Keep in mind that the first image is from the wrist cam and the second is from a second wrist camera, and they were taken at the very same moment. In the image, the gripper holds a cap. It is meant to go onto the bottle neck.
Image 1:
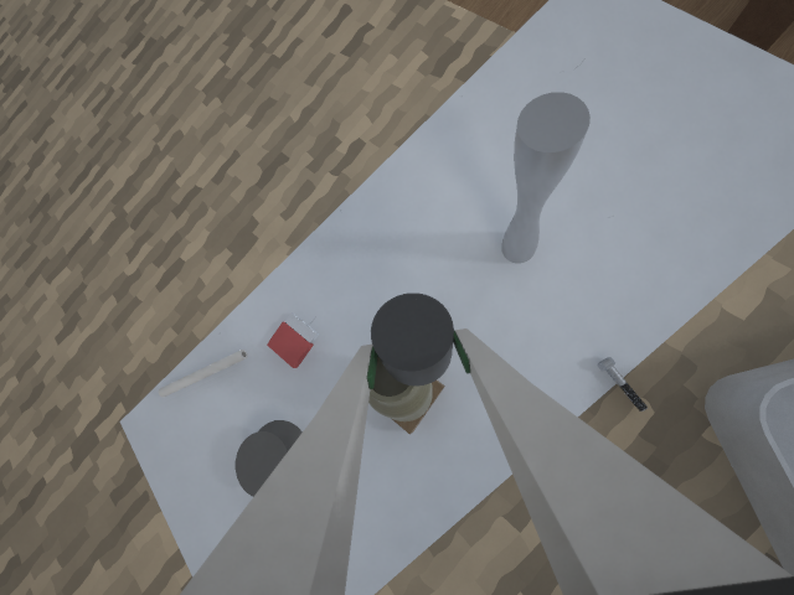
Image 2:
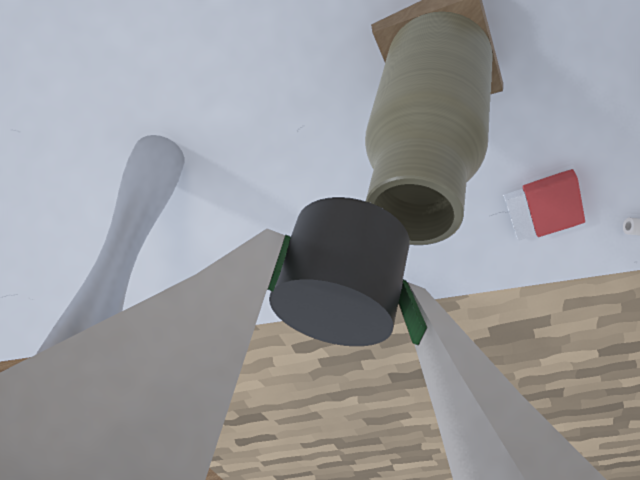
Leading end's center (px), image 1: (416, 350)
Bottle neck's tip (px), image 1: (389, 371)
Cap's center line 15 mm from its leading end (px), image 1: (413, 340)
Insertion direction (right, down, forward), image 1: [0.11, 0.38, 0.92]
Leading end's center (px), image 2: (352, 235)
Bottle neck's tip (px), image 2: (412, 214)
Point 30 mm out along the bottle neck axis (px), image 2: (399, 293)
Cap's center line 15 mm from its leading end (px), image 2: (340, 277)
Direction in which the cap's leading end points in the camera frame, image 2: [0.25, -0.79, 0.56]
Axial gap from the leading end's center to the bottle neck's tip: 11.9 mm
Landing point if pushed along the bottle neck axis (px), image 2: (359, 207)
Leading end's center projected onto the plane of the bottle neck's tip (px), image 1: (417, 355)
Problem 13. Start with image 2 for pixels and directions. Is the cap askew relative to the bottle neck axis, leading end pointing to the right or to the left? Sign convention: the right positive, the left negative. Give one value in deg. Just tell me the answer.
0.9
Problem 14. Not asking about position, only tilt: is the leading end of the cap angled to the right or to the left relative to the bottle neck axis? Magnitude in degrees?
0.9 degrees right
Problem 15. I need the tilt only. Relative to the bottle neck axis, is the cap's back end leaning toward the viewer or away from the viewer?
Away
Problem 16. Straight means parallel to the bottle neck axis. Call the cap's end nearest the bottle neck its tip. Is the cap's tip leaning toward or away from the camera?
It's leaning toward the camera.
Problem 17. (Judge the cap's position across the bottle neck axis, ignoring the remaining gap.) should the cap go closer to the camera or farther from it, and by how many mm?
closer to the camera, 1.8 mm
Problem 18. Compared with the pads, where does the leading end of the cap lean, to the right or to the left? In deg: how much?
0.1 degrees left
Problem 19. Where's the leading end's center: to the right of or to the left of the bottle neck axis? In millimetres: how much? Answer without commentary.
16.3 mm left
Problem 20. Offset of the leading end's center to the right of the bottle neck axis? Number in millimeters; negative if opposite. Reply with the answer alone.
-16.3
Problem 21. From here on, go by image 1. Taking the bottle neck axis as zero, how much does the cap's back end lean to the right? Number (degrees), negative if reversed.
-0.7
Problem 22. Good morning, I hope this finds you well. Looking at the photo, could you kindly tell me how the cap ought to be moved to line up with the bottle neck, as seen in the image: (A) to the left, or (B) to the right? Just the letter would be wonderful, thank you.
A
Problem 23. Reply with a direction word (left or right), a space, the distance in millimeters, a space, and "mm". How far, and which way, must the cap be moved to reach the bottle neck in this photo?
left 14.4 mm
